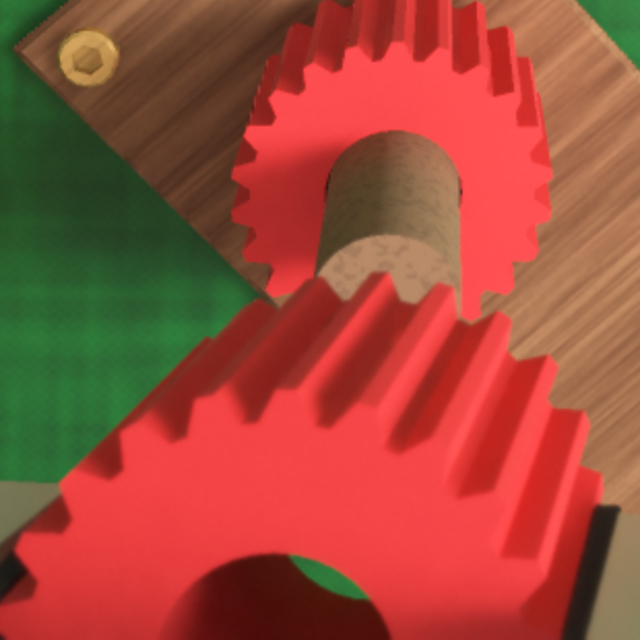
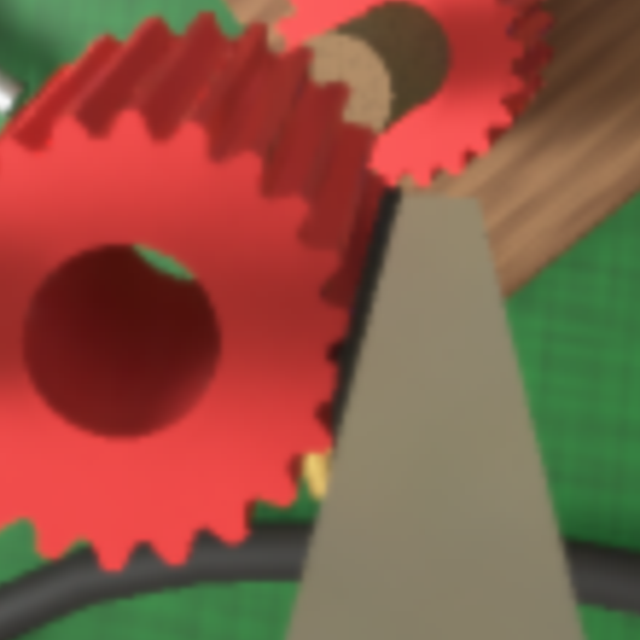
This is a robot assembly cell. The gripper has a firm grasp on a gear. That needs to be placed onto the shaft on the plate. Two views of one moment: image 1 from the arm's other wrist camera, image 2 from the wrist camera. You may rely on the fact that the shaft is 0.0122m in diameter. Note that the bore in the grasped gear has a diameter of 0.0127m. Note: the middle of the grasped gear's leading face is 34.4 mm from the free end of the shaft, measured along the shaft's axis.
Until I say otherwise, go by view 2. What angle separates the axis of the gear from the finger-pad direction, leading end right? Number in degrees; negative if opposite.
0

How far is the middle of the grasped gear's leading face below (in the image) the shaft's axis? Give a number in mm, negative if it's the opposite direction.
+1.9

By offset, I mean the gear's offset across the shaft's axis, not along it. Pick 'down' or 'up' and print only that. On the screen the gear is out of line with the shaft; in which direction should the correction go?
up

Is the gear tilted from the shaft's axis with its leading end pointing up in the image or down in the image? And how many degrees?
8° up

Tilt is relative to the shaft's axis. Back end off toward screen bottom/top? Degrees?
Toward screen bottom, 8°

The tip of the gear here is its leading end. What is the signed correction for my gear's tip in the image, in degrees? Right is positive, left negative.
10°

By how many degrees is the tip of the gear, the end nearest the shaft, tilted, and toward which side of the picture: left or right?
10° to the left
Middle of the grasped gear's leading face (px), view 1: (370, 502)
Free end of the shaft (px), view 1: (385, 305)
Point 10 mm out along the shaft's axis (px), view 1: (382, 359)
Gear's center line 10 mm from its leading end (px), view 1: (333, 568)
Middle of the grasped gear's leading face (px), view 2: (199, 199)
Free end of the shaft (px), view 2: (332, 95)
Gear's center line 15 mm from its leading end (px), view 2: (151, 285)
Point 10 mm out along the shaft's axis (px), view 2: (300, 114)
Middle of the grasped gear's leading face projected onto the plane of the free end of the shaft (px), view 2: (331, 114)
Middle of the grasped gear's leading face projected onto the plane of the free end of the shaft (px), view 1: (386, 283)
